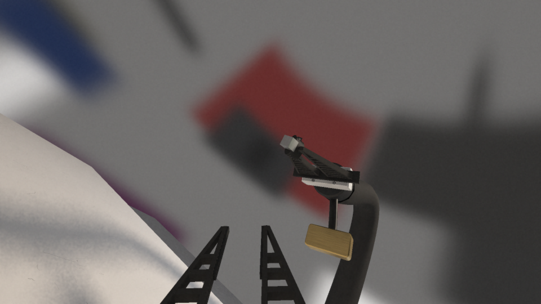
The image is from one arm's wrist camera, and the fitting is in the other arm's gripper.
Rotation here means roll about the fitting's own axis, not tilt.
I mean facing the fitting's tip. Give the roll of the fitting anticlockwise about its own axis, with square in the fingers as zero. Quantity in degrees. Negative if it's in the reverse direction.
-17
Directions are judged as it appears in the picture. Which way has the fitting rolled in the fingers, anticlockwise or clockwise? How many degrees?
Clockwise, 17 degrees
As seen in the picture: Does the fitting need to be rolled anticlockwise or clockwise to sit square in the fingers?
Anticlockwise
